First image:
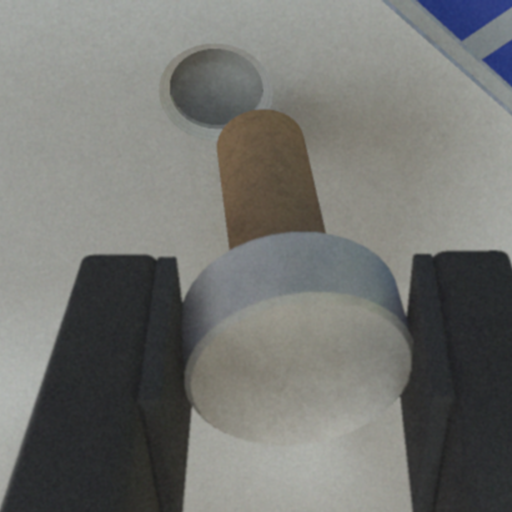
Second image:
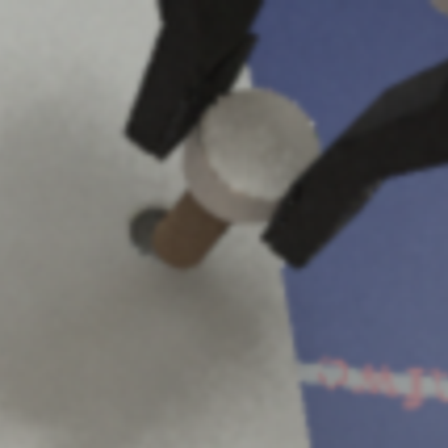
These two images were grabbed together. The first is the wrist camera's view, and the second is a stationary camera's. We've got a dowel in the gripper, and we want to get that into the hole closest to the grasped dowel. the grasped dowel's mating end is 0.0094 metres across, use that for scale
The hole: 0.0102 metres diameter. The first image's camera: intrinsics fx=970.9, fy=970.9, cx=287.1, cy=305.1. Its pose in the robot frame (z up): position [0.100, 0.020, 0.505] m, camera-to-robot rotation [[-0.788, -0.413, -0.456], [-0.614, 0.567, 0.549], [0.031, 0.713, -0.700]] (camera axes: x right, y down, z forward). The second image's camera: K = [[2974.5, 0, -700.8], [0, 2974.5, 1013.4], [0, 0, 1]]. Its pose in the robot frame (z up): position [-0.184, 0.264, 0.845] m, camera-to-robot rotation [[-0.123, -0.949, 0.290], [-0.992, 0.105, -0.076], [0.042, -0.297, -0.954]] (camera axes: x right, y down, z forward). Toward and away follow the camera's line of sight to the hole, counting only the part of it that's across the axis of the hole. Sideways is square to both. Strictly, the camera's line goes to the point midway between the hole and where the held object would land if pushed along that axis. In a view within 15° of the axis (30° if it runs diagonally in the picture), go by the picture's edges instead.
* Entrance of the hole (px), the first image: (216, 94)
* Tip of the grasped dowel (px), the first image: (260, 146)
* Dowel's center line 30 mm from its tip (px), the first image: (298, 357)
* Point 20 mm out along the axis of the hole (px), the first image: (211, 213)
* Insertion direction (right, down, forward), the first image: [-0.03, -0.71, 0.70]
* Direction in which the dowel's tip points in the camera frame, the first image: [-0.13, -0.71, 0.69]
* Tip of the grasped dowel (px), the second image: (179, 243)
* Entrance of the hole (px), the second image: (160, 230)
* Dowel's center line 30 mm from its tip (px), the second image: (254, 151)
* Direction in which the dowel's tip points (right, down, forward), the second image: [-0.10, 0.22, 0.97]
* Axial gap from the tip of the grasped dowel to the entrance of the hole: 5.2 mm
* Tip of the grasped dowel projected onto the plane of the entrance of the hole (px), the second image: (169, 260)
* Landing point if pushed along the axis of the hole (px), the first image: (260, 118)

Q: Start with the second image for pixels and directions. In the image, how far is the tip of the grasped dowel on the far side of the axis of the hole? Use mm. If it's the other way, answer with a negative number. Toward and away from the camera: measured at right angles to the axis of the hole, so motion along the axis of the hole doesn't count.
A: -4.2

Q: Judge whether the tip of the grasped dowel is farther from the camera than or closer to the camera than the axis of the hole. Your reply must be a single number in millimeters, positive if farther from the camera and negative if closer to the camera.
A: -4.2

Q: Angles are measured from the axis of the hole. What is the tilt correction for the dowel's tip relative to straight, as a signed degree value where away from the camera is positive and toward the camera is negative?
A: -2°
